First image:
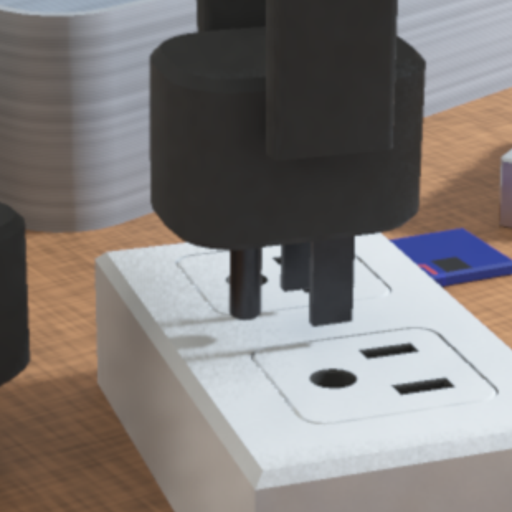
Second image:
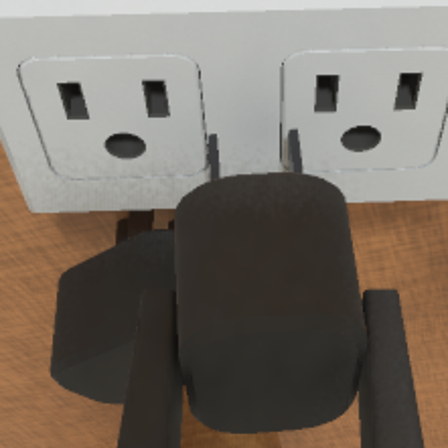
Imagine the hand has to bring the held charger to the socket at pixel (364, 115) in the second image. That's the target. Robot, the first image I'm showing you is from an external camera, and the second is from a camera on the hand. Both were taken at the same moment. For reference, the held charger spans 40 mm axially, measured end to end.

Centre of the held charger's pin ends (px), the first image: x=283, y=310
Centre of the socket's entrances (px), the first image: x=372, y=373
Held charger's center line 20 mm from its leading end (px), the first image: x=285, y=184
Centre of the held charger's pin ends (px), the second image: x=253, y=162
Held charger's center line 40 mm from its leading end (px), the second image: x=274, y=385
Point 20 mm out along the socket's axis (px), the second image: x=377, y=217
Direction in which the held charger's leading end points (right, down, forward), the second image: [-0.09, -0.86, 0.50]
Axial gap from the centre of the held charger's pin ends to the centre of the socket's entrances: 3 mm
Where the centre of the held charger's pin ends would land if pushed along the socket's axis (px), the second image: x=253, y=147
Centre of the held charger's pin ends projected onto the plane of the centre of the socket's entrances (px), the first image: x=282, y=331

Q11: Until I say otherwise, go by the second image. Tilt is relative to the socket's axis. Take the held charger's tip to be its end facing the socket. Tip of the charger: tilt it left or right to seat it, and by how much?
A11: Right by 2°

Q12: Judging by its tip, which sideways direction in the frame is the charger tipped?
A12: Left

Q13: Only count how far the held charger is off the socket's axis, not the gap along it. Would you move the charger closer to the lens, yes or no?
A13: Yes

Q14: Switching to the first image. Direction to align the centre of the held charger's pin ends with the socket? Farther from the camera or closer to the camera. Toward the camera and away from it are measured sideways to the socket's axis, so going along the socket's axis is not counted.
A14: Closer
